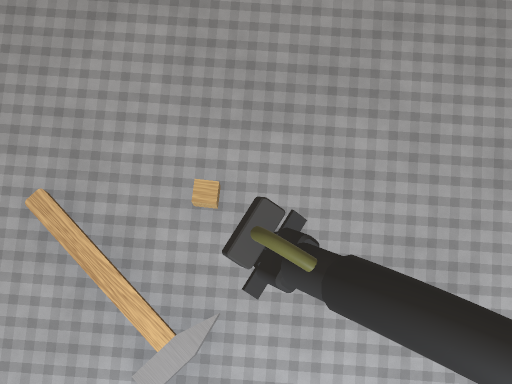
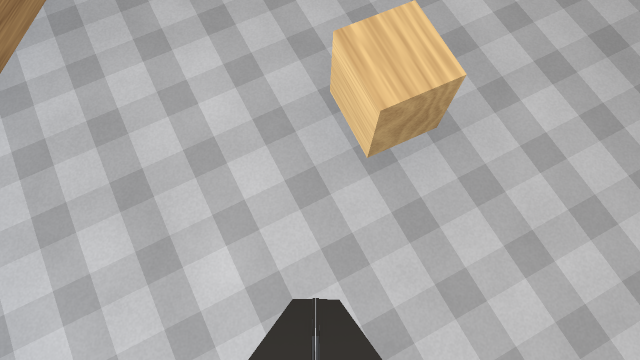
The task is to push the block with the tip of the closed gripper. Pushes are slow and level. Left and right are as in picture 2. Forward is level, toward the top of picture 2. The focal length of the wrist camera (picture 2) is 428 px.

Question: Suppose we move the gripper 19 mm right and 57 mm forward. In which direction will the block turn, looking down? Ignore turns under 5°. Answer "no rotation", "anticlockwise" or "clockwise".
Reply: no rotation
